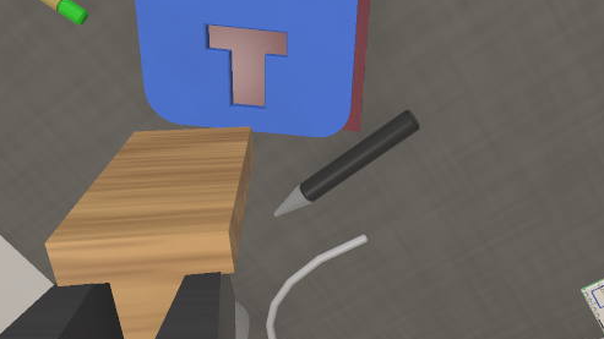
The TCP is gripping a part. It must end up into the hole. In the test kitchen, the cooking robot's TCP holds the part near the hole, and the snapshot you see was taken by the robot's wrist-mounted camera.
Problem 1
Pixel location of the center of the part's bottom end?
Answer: (202, 181)
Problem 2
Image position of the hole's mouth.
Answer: (246, 69)
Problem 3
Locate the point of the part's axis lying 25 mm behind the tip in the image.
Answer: (188, 217)
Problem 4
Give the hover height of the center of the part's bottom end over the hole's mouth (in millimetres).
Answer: 87
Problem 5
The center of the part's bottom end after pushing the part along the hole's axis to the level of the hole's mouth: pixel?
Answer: (260, 99)
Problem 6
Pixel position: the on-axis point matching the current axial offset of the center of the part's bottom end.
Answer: (179, 140)
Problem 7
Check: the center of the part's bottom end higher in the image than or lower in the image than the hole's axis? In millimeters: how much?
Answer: 13 mm lower
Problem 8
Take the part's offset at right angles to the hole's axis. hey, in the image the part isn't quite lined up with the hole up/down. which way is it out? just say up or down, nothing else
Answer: down
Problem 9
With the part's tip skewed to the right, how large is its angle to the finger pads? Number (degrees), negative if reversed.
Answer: -9
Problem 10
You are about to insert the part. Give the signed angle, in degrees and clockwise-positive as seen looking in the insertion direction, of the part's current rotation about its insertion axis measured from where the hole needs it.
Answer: -6°
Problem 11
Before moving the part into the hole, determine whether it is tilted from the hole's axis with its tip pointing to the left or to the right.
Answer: Left
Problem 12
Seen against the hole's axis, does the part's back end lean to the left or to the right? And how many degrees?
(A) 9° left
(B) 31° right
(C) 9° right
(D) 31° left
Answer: C
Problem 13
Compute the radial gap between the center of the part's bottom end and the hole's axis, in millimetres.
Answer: 13
